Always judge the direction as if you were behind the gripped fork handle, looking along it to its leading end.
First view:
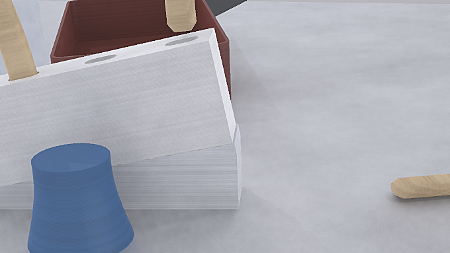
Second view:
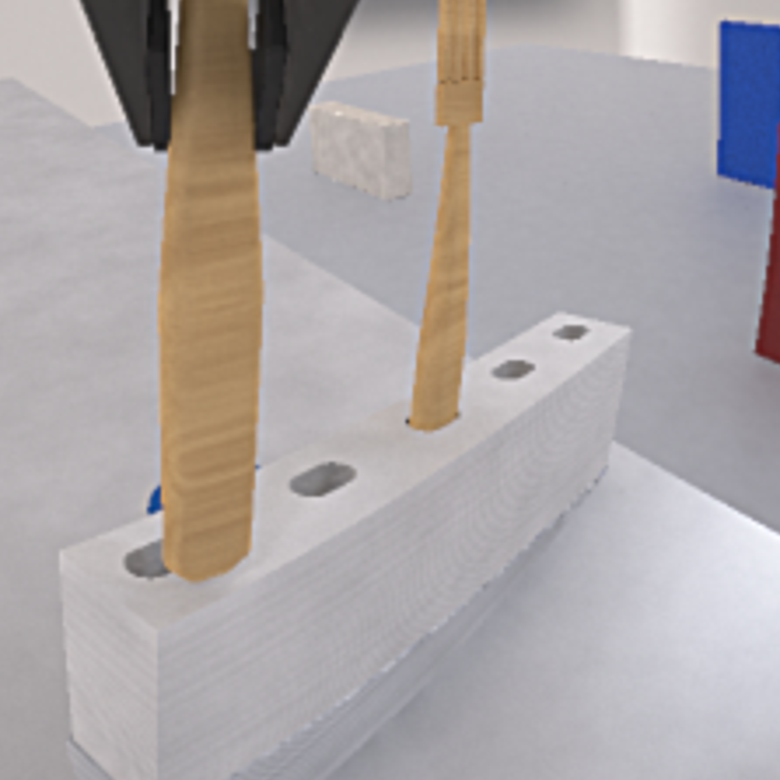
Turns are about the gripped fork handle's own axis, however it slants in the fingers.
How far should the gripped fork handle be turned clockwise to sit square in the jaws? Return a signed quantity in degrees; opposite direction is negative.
24.6
